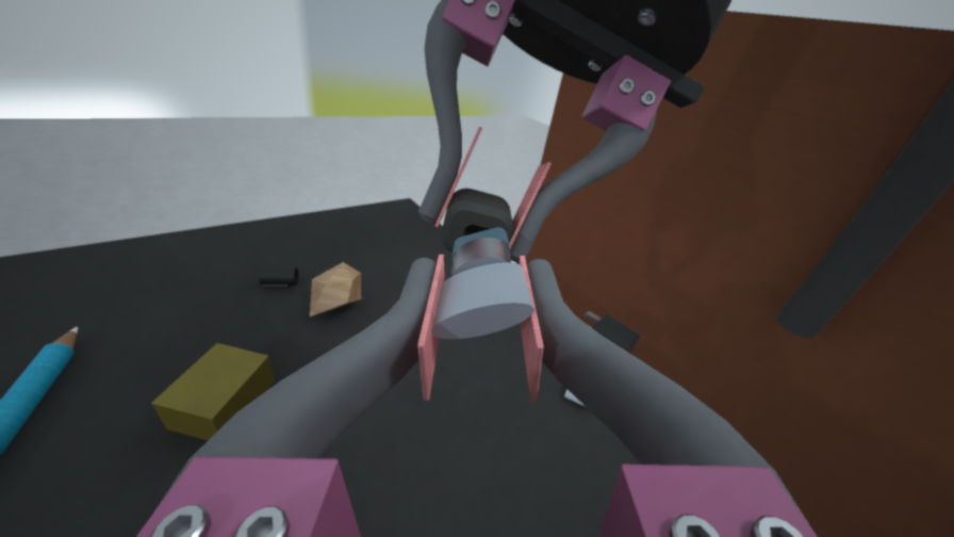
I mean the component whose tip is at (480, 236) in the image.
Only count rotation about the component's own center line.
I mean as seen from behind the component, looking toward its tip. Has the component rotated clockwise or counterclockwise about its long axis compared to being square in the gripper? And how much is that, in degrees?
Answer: 16.1° counterclockwise
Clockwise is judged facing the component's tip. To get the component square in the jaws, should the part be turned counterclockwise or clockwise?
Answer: Counterclockwise
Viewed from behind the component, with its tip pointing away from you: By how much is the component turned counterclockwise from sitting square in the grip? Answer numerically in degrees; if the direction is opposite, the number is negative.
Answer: +16.1
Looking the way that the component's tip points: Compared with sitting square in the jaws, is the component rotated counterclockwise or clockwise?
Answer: Counterclockwise
